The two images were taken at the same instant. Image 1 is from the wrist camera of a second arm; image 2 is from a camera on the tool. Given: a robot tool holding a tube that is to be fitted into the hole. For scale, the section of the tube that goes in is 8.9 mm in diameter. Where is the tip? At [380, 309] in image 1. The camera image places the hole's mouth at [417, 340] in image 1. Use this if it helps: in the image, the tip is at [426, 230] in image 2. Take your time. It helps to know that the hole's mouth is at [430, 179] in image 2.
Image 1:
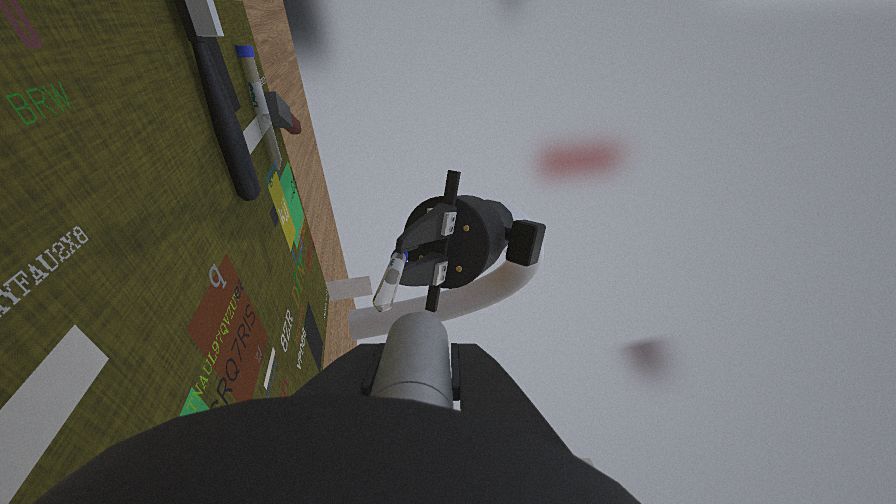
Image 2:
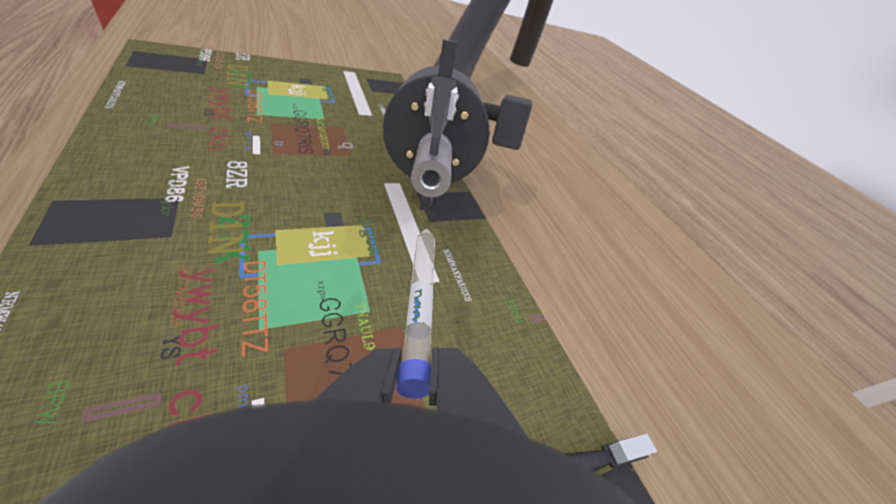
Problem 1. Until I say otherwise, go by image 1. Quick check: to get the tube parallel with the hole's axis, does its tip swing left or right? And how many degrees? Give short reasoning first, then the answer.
Tip at [380, 309]
50 mm back along its center line: [393, 272]
If it were straight, that would be at [394, 274]
The difference has a component of 0.9 px left
At about 1.81 px/mm, that's 0.9 / 1.81 = 0.5 mm
Its rear end leans asin(0.5 / 50) = 1° that way, so its tip points right
=> 1° left
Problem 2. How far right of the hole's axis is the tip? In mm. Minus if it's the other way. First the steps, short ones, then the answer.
Tip at [380, 309], hole at [417, 340]
Gap along the axis ≈ 24.2 mm
Pushed straight in, it lands at [368, 337]
Its miss has a component of 48.3 px left
Scale that way ≈ 2.92 px/mm
Offset = 48.3 / 2.92 = 16.5 mm
=> -16.5
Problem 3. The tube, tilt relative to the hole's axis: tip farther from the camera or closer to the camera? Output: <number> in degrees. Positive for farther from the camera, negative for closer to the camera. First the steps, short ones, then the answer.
Tip at [380, 309]
50 mm back along its center line: [393, 272]
If it were straight, that would be at [394, 274]
The difference has a component of 2.0 px closer to the camera
At about 1.72 px/mm, that's 2.0 / 1.72 = 1.2 mm
Its rear end leans asin(1.2 / 50) = 1° that way, so its tip points farther from the camera
=> +1
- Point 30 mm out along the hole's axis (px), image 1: [421, 306]
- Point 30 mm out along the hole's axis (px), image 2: [427, 207]
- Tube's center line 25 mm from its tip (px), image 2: [424, 262]
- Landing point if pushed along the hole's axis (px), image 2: [429, 207]
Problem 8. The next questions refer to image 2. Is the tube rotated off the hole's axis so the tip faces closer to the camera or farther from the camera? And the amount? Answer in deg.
0°
